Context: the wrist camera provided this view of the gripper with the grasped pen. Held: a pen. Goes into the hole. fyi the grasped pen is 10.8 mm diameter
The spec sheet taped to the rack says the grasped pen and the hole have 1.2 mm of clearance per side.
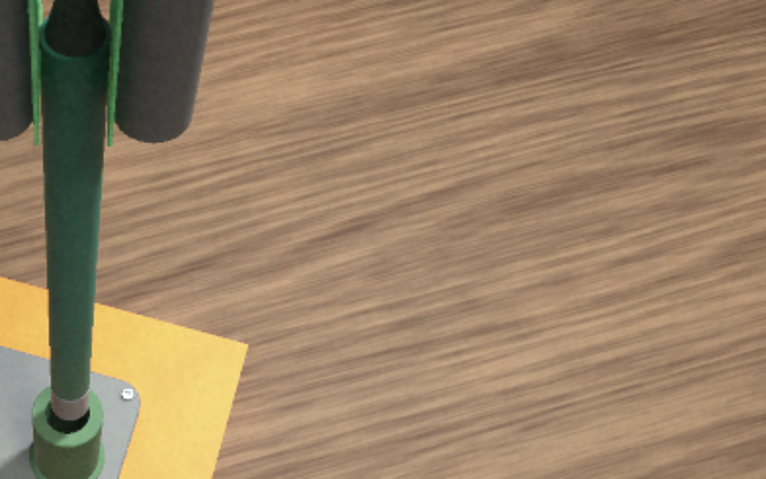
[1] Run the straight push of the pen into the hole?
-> Yes. It's lined up and straight, so push it straight in.

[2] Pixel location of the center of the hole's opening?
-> [67, 413]

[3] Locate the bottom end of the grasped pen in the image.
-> [69, 405]

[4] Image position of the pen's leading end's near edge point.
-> [69, 418]

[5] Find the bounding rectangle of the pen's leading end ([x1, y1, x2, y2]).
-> [54, 391, 84, 418]

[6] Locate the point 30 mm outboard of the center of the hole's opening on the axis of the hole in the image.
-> [68, 366]

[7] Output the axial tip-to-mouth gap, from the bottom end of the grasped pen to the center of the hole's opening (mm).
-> 5.4

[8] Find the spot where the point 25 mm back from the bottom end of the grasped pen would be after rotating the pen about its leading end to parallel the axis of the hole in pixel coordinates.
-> [70, 364]

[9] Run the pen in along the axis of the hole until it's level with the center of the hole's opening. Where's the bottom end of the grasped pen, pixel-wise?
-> [69, 412]
